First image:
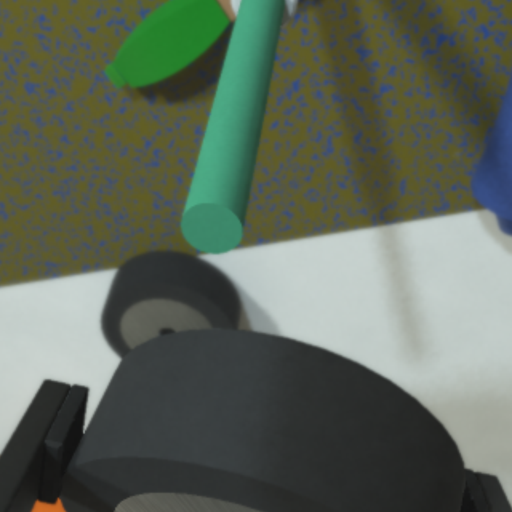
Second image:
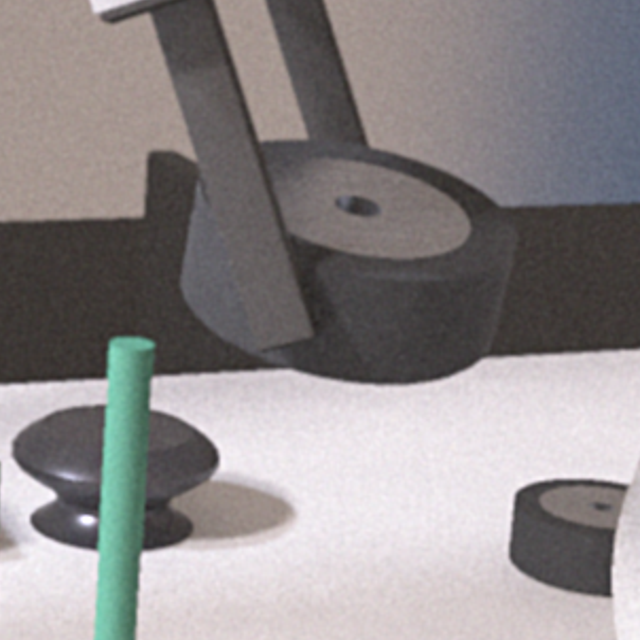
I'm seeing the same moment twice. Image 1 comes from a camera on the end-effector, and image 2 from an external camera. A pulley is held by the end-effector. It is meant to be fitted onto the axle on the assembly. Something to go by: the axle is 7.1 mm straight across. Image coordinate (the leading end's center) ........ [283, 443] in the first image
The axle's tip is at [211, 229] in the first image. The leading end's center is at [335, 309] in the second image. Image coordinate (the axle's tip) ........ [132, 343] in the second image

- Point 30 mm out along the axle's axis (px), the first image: [163, 439]
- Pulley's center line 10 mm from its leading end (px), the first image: [263, 504]
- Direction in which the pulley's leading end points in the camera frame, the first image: [0.29, -0.82, 0.49]
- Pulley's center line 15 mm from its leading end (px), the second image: [353, 226]
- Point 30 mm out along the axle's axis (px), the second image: [142, 159]
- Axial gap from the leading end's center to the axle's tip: 5.9 mm
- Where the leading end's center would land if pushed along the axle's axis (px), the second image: [333, 343]
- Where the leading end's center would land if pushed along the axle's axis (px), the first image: [286, 411]

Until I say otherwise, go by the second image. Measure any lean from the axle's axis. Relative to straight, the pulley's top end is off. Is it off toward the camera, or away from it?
toward

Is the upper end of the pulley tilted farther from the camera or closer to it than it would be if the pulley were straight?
closer

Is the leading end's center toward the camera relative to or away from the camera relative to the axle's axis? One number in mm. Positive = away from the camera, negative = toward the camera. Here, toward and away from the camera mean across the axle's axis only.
8.3

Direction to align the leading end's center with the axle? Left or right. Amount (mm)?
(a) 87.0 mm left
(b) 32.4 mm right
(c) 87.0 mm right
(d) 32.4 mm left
d

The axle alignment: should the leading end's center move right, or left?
Left

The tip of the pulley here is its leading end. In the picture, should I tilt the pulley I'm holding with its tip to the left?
No

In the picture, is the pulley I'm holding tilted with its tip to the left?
Yes

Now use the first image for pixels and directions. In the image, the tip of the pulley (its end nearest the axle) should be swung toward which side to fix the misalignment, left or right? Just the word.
left

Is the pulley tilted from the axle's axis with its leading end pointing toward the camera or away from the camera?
Toward

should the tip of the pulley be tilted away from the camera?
yes
